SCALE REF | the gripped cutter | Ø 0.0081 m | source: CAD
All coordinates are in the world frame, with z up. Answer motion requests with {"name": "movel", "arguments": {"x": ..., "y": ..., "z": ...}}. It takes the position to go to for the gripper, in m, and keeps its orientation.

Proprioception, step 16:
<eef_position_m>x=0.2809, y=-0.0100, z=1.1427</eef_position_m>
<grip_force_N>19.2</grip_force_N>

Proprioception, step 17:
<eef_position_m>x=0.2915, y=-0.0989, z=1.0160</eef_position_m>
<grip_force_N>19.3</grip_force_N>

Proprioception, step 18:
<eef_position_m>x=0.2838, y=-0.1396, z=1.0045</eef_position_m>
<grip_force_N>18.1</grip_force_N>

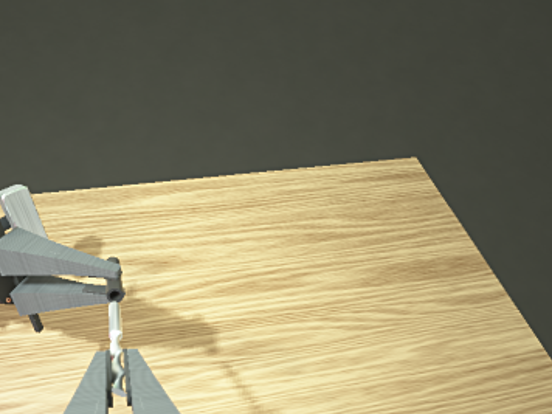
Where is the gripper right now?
x=0.2838, y=-0.1396, z=1.0045

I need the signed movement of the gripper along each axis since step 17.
x=-0.0077, y=-0.0407, z=-0.0115
